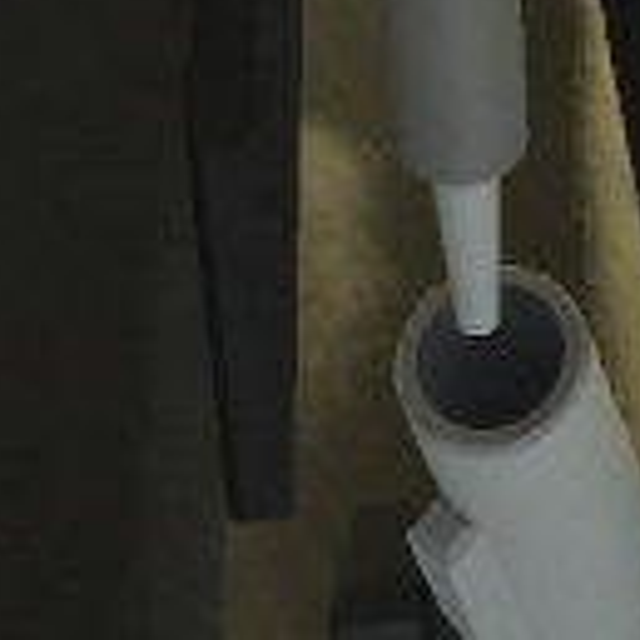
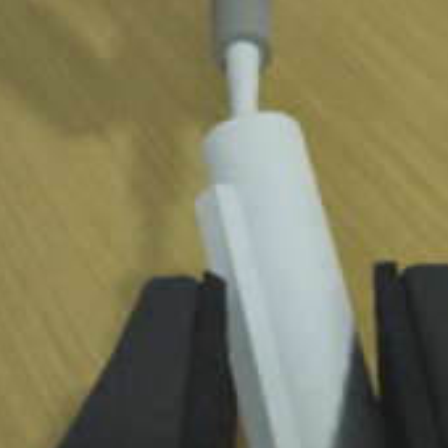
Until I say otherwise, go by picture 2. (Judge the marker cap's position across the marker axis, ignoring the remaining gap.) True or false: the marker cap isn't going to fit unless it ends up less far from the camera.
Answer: False
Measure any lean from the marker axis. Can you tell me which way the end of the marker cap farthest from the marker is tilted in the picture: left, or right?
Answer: Right
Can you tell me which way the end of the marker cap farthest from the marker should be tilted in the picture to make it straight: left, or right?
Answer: Left
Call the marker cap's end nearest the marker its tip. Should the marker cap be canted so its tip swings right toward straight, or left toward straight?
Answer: Right
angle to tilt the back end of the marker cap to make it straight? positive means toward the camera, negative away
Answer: +12°
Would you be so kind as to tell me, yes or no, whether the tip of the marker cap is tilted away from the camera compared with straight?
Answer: No
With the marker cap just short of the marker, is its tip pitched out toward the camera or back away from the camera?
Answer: Out toward the camera
